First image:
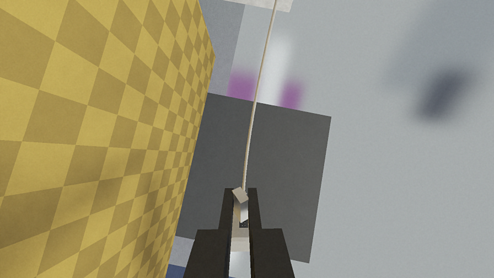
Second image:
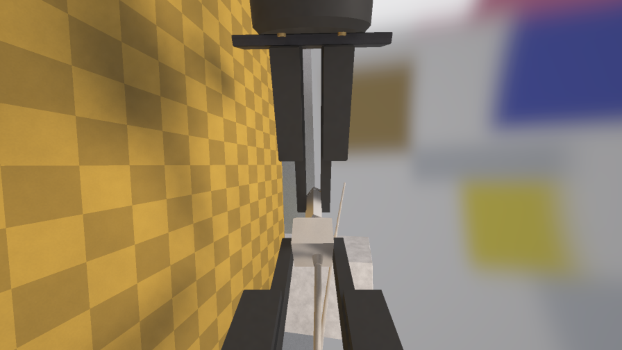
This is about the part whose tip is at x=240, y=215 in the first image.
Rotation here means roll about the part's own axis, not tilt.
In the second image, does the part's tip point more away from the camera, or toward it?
toward
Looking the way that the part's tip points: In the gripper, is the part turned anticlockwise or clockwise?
anticlockwise
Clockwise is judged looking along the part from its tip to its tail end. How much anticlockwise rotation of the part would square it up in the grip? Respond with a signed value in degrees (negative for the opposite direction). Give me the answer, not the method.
30
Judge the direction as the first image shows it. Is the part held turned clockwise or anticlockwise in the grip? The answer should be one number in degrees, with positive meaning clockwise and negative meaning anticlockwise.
-30
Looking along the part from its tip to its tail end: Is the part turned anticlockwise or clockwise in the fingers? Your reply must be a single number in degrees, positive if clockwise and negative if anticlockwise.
30
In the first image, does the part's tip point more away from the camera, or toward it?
away
